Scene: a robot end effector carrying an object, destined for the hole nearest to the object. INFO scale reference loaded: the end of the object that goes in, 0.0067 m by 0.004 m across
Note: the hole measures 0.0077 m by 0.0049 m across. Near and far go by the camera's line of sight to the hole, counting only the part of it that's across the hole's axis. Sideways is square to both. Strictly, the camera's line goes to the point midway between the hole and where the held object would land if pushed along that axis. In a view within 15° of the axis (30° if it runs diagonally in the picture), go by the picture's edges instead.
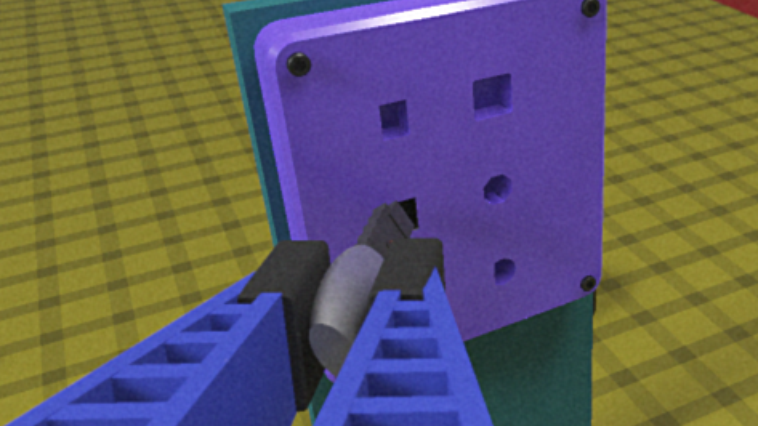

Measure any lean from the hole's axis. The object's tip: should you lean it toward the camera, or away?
toward

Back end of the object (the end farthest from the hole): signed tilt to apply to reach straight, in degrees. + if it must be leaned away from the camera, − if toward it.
25°

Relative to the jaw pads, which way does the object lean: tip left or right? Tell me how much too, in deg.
0°

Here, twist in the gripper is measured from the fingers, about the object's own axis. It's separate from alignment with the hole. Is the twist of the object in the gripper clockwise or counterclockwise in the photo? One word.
counterclockwise

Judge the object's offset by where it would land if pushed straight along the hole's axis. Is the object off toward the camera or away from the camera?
toward the camera

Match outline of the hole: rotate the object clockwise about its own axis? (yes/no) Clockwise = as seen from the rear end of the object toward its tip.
Yes

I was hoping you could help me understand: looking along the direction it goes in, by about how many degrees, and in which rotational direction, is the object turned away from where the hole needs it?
27° counterclockwise

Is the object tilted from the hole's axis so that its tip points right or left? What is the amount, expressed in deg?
19° right

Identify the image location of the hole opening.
[405, 216]

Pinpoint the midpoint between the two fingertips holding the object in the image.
[364, 292]

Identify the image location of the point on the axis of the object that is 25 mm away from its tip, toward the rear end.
[377, 263]

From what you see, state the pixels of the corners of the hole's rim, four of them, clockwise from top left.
[393, 204], [414, 197], [418, 228], [397, 234]

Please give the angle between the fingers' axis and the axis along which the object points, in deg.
0

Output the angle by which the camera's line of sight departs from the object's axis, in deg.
22

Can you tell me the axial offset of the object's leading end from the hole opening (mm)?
3.3

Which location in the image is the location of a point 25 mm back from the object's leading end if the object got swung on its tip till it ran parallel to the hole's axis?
[447, 274]
